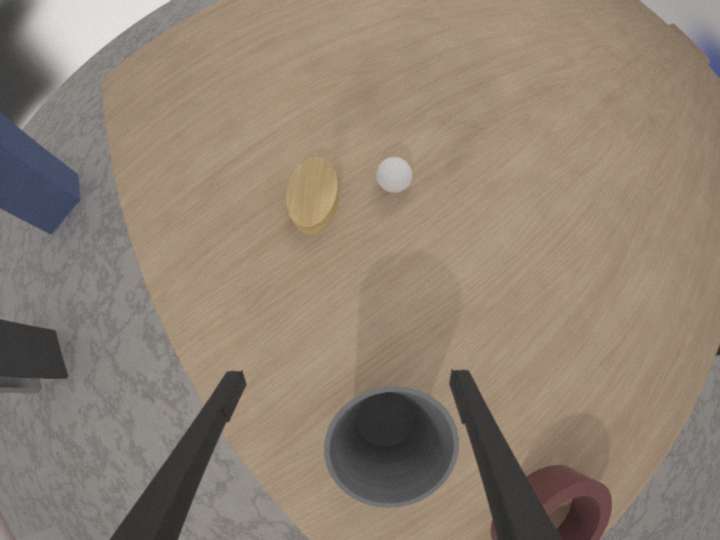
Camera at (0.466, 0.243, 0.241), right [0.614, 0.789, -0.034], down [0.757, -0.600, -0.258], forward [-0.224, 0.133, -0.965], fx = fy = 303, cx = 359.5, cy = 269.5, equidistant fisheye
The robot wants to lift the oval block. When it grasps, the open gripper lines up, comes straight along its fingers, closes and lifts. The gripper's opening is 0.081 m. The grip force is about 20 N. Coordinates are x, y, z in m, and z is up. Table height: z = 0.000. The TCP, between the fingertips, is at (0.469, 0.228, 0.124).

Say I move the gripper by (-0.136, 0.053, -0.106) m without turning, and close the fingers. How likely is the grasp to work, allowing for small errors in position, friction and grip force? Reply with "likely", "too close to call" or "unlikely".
too close to call

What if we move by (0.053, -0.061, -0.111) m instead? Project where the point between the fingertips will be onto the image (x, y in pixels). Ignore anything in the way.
(336, 464)

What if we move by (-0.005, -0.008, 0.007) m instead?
(317, 386)
